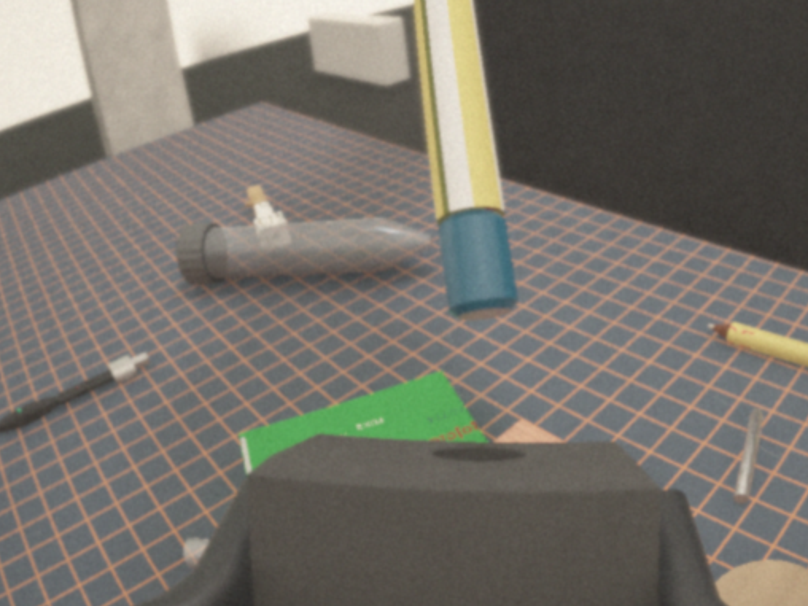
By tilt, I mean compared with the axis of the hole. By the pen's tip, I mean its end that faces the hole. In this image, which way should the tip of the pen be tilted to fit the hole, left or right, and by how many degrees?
Left, 8.8 degrees
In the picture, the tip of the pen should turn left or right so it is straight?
left
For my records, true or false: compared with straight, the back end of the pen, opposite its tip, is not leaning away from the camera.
False
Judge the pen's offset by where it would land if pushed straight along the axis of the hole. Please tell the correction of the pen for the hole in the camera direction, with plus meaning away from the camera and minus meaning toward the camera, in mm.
-5 mm
